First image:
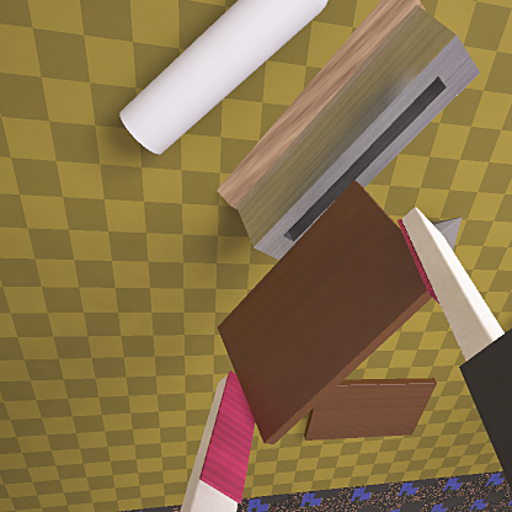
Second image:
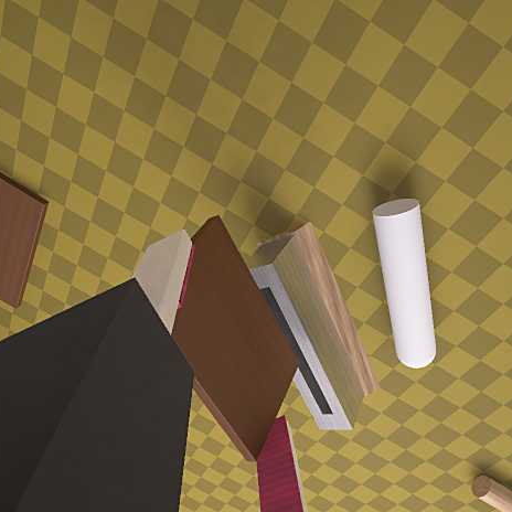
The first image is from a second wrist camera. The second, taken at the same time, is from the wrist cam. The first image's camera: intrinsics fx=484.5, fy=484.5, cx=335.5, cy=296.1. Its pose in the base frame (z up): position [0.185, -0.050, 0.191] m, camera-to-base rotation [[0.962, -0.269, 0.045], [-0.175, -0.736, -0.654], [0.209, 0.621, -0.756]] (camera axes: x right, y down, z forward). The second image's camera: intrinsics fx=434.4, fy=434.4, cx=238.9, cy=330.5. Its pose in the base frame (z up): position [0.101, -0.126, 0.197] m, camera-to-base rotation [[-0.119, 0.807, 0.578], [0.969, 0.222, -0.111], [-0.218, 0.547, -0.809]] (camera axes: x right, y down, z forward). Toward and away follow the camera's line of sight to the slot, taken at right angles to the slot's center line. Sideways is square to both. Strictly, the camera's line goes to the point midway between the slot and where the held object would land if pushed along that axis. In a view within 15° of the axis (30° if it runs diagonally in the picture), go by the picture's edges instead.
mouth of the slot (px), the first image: (359, 166)
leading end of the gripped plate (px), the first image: (286, 259)
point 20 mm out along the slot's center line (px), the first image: (388, 205)
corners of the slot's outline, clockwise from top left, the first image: (438, 76), (446, 87), (293, 241), (282, 235)
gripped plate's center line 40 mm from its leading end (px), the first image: (341, 352)
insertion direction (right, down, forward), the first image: [-0.37, -0.72, 0.59]
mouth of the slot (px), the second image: (298, 356)
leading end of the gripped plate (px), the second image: (259, 296)
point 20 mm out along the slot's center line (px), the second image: (280, 389)
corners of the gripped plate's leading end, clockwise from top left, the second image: (209, 217), (219, 214), (300, 362), (291, 363)
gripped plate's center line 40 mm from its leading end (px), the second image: (209, 379)
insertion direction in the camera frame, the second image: [0.43, -0.60, 0.68]
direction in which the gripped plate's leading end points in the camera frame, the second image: [0.40, -0.66, 0.64]
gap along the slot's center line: 10.3 mm
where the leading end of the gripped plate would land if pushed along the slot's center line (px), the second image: (270, 281)
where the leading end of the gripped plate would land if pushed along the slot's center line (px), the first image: (276, 238)
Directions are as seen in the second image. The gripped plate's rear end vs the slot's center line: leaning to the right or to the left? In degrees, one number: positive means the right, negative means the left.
3
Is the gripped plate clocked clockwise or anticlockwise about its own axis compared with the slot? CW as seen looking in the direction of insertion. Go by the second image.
clockwise
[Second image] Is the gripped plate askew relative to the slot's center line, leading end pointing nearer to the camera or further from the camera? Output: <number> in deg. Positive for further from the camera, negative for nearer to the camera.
-3
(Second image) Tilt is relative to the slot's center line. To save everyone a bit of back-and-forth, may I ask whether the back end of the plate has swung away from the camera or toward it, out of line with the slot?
Away
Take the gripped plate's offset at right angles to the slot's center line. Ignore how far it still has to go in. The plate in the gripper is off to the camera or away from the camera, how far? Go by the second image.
To the camera, 25.9 mm.
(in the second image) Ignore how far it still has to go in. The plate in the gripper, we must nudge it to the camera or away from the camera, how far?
Away from the camera, 25.9 mm.
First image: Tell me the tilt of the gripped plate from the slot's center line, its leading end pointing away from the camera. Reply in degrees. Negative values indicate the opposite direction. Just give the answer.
1
